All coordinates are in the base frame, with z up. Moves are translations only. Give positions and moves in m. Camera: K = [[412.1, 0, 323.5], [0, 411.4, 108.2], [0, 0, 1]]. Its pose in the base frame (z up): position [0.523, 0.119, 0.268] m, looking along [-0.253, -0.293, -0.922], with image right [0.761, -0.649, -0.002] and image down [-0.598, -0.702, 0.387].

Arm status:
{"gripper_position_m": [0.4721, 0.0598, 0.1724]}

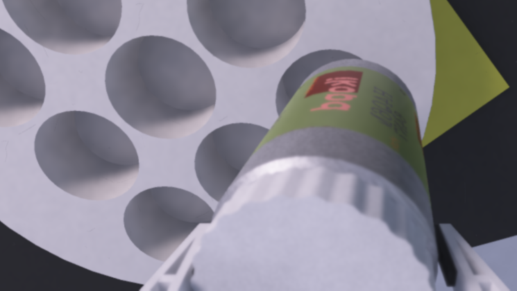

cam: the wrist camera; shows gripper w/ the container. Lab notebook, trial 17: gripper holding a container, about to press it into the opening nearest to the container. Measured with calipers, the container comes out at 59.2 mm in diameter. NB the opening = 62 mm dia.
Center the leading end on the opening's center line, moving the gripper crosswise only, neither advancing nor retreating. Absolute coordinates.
[0.4590, 0.0611, 0.1724]
